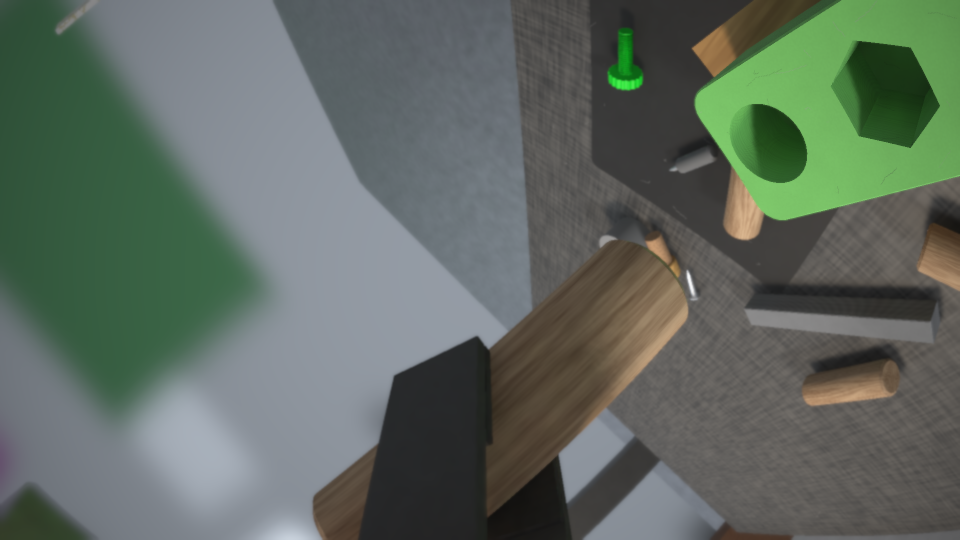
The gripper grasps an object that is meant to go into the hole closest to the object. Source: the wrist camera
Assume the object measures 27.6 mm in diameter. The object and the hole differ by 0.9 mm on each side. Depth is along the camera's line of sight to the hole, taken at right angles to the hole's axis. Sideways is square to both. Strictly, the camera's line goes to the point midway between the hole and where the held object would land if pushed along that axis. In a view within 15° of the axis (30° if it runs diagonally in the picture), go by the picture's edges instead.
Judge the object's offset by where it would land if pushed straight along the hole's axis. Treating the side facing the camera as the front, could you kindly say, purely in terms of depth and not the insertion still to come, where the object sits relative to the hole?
In front of it
